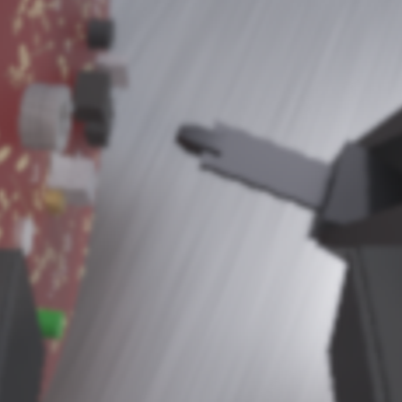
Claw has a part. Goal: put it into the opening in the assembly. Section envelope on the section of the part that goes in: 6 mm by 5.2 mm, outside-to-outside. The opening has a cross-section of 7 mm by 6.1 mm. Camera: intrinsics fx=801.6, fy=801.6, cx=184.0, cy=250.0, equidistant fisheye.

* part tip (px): (176, 133)
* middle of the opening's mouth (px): (63, 119)
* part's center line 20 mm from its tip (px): (285, 174)
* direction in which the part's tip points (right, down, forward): [-0.94, -0.35, 0.00]
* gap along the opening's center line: 20.8 mm
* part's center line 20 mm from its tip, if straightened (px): (292, 145)
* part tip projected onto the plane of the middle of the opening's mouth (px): (58, 122)

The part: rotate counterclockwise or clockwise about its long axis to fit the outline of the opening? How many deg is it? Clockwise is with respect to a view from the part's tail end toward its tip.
Unclear from this view: somewhere between 24 degrees clockwise and 22 degrees counterclockwise. A closer look or another angle would help.

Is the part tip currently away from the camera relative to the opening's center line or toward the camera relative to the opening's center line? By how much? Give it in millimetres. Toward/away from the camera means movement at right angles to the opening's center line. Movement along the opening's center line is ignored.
Can't tell exactly from this view: somewhere between 11.0 mm toward and 2.0 mm away. A closer look or another angle would help.

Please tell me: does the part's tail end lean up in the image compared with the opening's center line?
no

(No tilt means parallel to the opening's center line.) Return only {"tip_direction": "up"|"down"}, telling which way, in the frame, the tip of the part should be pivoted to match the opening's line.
{"tip_direction": "down"}
